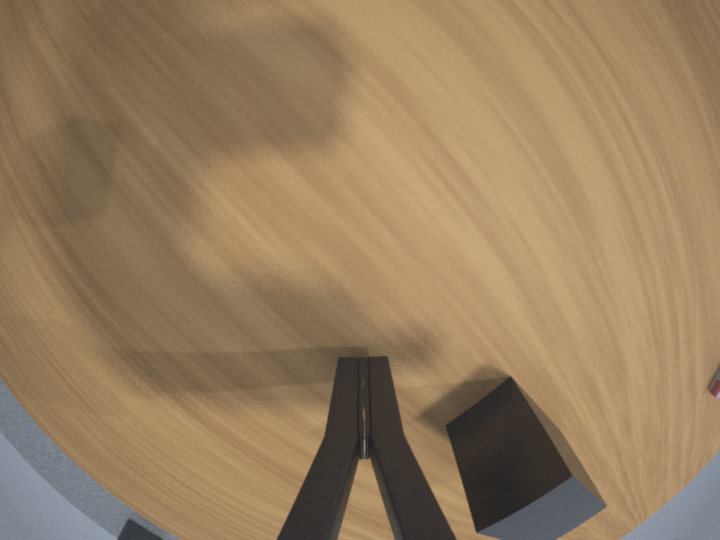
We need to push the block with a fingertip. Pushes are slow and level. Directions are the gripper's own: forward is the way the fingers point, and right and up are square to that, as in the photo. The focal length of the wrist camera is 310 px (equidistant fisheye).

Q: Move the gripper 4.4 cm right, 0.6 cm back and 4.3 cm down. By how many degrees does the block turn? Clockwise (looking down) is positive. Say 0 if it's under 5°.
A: -27
